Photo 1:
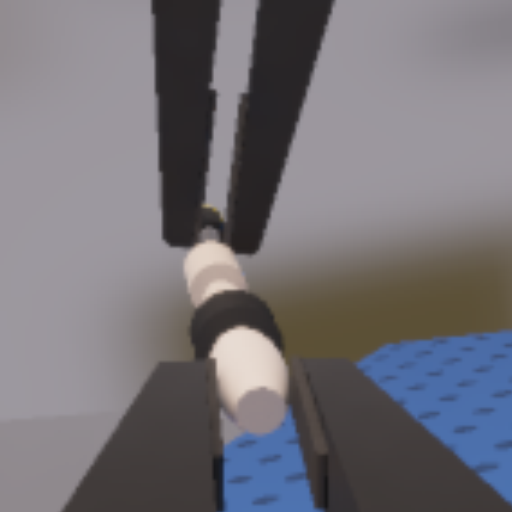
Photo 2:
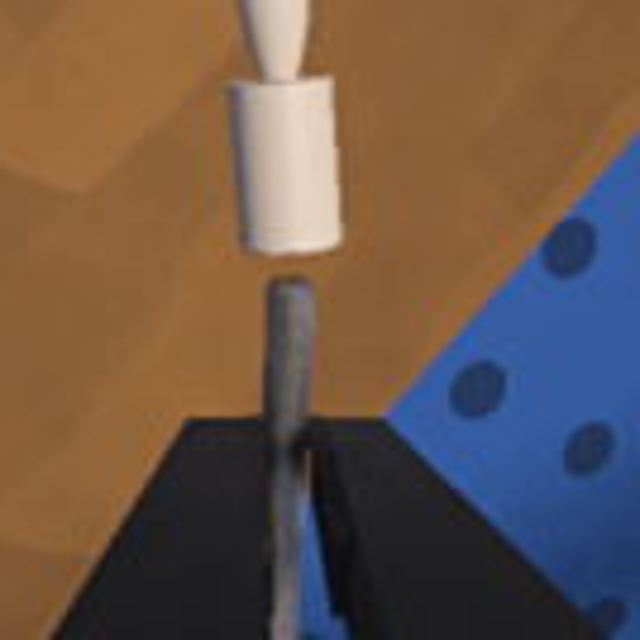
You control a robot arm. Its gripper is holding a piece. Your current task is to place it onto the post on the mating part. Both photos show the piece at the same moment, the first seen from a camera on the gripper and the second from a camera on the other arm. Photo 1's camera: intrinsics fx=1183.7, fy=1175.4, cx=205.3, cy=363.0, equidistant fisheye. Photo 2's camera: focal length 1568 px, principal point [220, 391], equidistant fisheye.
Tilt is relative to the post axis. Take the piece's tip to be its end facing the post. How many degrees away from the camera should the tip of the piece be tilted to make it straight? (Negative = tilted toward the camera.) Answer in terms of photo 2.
7°
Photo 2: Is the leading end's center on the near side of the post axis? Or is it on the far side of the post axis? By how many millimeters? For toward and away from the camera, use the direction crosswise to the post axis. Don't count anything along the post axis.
far side, 1.5 mm
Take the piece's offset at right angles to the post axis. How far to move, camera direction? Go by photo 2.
1.5 mm toward the camera.
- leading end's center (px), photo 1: [210, 267]
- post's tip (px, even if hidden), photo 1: [211, 258]
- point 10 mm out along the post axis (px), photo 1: [211, 263]
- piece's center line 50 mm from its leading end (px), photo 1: [237, 343]
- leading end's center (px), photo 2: [290, 244]
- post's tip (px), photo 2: [290, 280]
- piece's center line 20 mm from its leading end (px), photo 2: [277, 58]
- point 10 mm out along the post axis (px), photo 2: [293, 190]
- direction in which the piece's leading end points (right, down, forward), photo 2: [0.08, 0.96, 0.28]
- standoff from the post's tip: 3.5 mm
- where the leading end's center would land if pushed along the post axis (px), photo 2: [289, 275]
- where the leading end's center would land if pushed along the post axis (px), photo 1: [210, 265]
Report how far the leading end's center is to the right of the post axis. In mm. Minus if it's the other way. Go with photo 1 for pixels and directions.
-0.1
